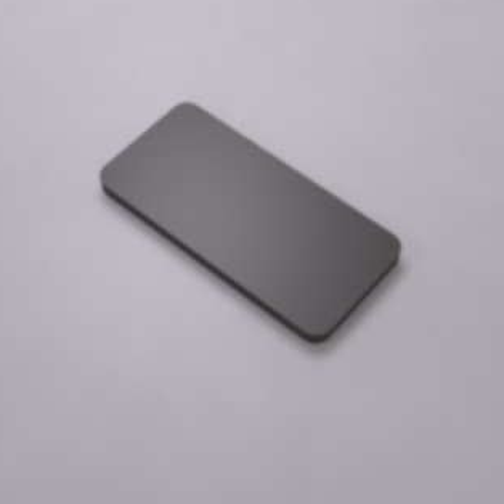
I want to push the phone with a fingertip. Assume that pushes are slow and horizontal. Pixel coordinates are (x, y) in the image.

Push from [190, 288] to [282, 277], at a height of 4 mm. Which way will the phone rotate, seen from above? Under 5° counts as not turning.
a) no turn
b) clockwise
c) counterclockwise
c
